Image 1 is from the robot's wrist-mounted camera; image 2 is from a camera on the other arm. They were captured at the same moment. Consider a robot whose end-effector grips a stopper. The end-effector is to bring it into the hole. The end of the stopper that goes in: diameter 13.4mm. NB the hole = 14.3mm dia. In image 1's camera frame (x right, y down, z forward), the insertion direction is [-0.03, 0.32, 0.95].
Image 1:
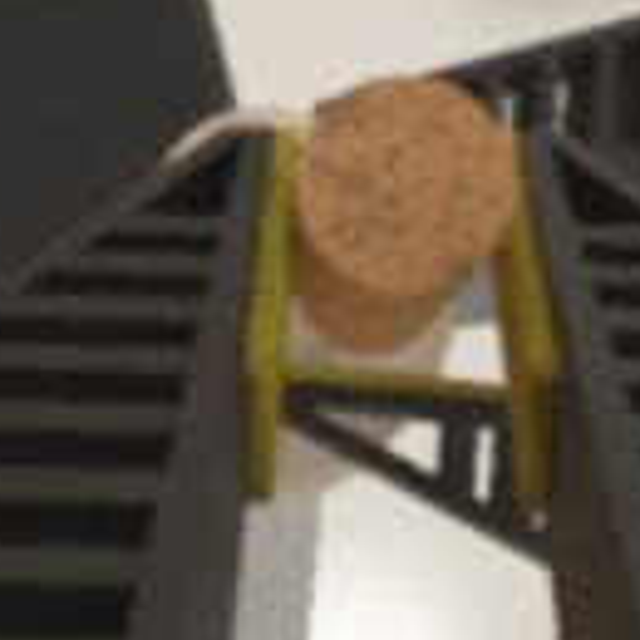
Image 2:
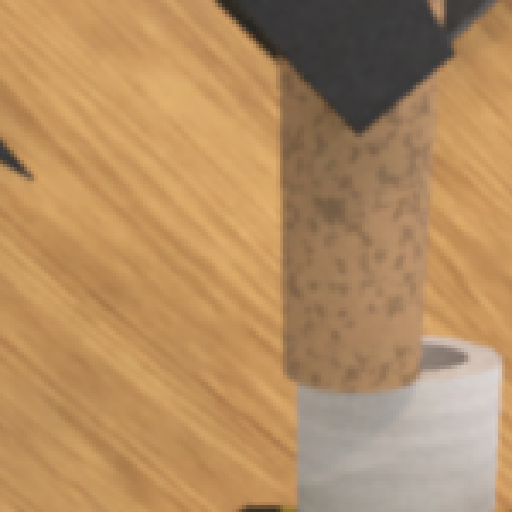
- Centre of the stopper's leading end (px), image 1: [369, 282]
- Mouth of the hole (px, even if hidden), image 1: [266, 220]
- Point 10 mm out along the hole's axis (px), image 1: [262, 197]
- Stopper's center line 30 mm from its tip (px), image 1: [394, 211]
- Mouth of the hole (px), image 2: [398, 355]
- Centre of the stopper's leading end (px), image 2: [351, 373]
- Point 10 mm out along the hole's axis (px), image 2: [401, 256]
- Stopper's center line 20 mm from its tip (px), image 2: [356, 152]
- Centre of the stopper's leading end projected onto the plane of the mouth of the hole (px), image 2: [351, 376]
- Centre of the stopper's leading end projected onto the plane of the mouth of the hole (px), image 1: [369, 283]

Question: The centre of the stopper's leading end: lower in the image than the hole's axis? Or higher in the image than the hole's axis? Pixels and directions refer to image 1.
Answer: Lower

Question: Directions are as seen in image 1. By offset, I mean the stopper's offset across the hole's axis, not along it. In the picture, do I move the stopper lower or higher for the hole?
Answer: Move it higher in the picture.

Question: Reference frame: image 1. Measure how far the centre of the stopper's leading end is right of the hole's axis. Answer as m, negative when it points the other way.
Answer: +0.0091

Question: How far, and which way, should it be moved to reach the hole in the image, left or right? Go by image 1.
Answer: 9.1 mm left

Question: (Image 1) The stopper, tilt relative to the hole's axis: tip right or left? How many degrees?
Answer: Left, 1.4 deg

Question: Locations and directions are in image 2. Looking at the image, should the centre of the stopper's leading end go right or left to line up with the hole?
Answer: Right

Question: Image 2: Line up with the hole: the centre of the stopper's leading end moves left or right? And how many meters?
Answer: Right, 0.0046 m
